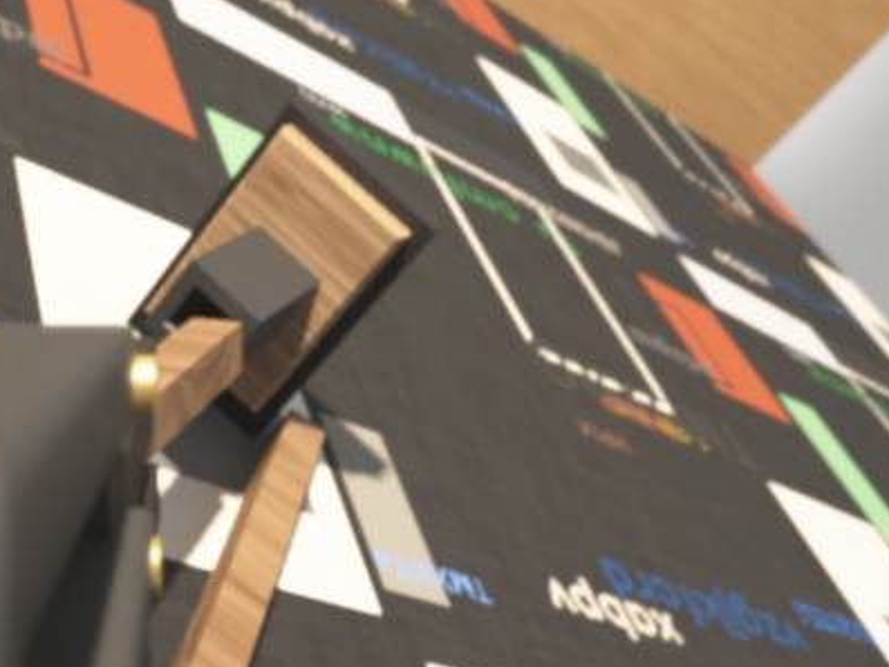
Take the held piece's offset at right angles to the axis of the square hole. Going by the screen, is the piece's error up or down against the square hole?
The error is down on the screen.
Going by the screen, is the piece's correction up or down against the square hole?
The correction is up on the screen.
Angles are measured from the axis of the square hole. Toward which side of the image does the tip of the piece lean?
Left
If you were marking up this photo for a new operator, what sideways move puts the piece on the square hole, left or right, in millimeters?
Left, 4 mm
